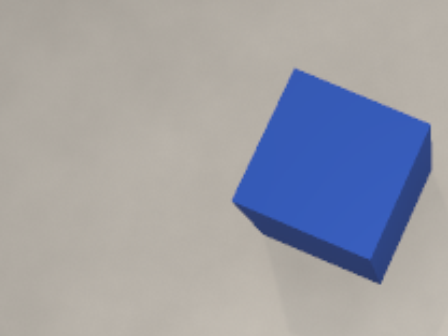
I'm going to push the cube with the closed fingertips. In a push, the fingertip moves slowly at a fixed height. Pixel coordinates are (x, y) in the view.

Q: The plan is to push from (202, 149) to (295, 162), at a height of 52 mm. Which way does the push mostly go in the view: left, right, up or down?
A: right

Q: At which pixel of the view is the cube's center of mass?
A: (340, 183)

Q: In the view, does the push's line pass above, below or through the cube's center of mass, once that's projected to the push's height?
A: Through it

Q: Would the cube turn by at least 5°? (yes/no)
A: no
